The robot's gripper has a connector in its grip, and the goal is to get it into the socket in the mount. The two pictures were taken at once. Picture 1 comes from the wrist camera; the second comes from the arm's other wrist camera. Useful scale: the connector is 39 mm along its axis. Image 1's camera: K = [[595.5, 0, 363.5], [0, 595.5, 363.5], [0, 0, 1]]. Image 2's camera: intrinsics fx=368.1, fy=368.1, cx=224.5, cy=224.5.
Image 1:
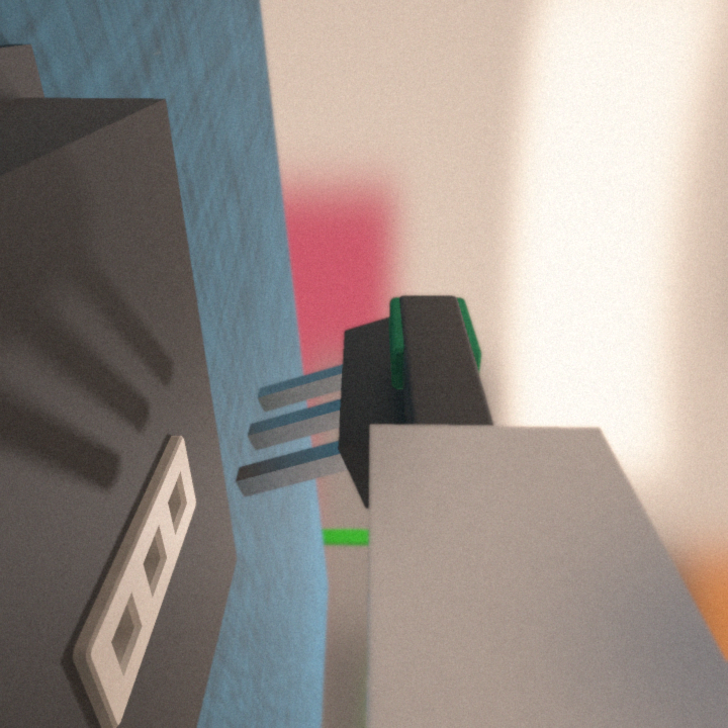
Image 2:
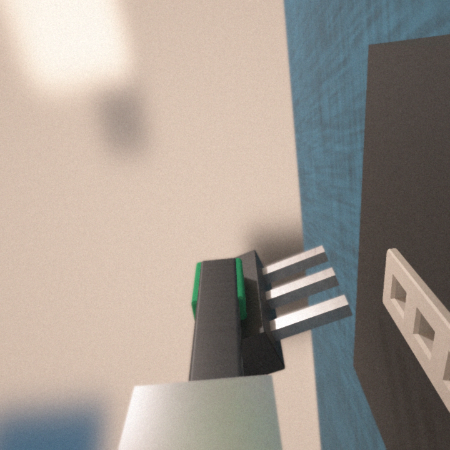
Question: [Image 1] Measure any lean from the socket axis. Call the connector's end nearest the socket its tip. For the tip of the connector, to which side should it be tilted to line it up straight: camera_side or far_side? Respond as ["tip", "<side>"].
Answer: ["tip", "camera_side"]
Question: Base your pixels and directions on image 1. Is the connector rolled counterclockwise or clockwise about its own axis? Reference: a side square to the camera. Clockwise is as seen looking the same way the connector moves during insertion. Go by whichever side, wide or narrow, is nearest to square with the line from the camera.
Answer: Counterclockwise
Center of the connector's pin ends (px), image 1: [252, 437]
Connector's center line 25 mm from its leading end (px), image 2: [250, 307]
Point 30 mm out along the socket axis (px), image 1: [356, 562]
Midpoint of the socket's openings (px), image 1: [155, 560]
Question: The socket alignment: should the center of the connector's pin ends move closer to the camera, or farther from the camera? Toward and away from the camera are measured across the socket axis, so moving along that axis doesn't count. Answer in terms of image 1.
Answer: Closer
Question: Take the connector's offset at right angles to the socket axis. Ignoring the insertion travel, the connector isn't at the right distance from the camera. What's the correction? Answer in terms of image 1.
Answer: Bring it closer to the camera.
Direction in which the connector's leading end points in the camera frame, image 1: [-0.95, 0.27, 0.16]
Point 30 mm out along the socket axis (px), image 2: [273, 346]
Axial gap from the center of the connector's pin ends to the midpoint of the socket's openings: 1.04 cm
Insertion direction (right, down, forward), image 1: [-1.00, -0.01, 0.01]
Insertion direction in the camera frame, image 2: [0.99, -0.11, -0.05]
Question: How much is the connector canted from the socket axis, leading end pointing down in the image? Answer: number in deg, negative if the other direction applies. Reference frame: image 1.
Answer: +14
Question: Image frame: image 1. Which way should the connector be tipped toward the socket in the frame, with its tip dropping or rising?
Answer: rising
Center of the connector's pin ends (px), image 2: [335, 276]
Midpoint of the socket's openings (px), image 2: [423, 333]
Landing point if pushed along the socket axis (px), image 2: [374, 272]
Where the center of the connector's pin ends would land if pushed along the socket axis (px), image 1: [196, 436]
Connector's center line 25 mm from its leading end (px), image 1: [382, 401]
